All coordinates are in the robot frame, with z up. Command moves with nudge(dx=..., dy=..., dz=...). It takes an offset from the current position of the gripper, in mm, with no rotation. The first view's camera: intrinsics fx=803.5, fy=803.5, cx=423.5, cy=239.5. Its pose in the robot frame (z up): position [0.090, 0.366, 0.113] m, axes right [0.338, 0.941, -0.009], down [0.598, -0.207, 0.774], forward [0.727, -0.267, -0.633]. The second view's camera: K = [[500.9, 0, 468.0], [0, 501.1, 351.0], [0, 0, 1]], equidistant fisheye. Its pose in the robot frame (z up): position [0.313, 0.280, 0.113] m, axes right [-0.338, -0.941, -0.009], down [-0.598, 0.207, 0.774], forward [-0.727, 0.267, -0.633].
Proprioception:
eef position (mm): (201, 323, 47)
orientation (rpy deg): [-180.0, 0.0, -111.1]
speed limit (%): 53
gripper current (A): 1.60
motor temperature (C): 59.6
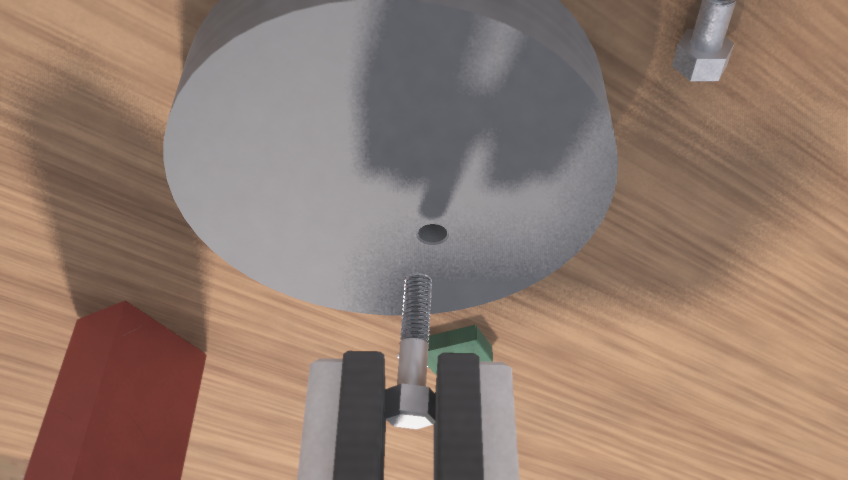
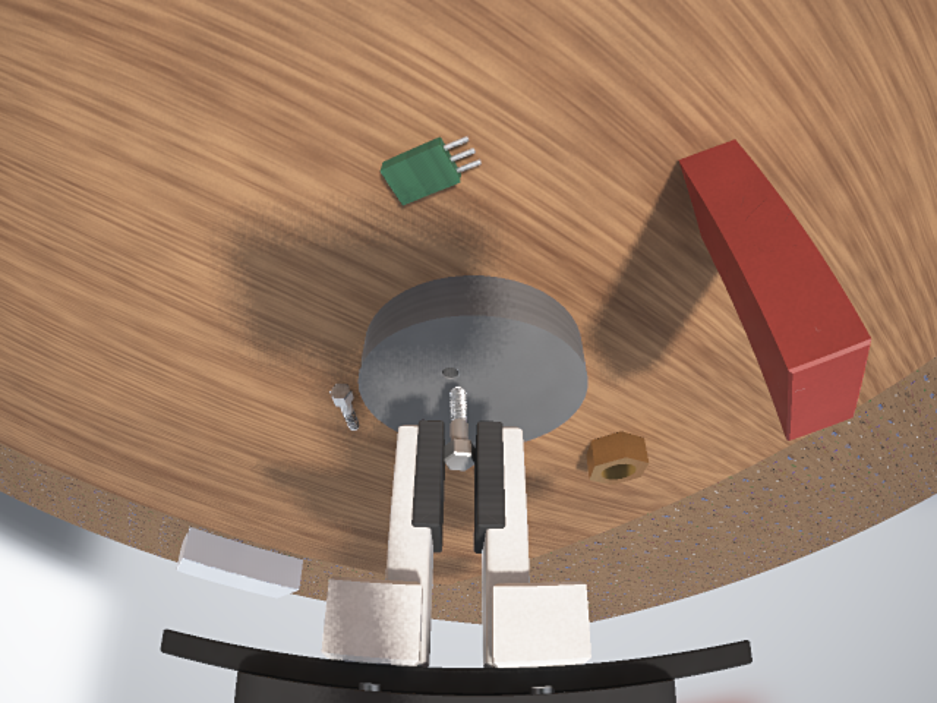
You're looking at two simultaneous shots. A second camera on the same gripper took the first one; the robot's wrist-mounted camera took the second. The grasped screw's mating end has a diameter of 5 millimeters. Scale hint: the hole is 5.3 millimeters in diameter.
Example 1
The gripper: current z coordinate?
47
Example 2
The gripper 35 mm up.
nudge(dx=0, dy=0, dz=35)
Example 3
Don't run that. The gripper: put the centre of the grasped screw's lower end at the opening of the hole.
nudge(dx=-1, dy=3, dz=-9)
